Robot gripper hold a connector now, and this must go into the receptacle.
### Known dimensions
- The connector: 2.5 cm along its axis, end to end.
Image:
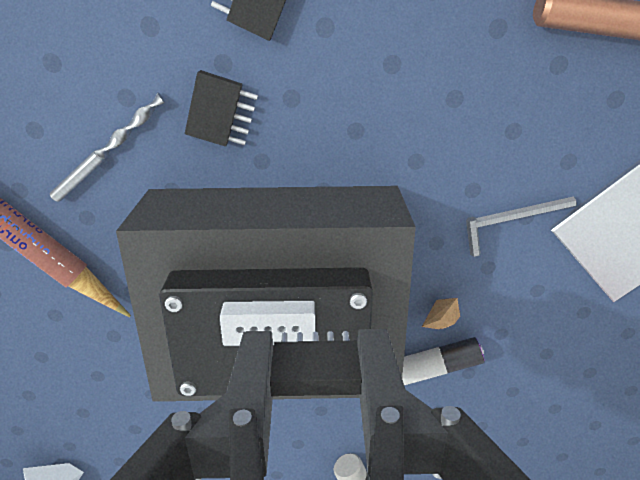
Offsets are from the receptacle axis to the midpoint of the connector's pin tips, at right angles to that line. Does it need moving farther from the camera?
Yes.

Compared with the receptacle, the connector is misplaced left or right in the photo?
Right

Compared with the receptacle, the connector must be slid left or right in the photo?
Left

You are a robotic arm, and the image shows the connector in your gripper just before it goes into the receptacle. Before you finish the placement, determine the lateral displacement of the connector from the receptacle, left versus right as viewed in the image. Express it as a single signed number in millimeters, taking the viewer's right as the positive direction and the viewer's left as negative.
+16.4 mm
